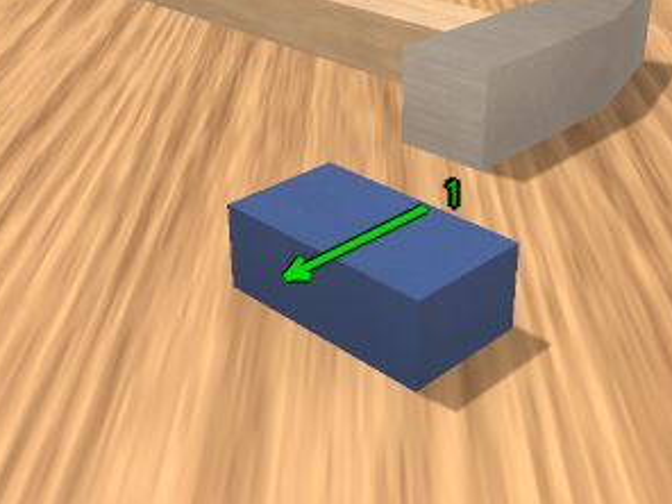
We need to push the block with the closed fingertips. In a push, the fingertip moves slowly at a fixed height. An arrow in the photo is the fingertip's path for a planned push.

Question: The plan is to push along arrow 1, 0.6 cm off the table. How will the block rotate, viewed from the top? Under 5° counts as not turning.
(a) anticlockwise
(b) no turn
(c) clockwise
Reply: a
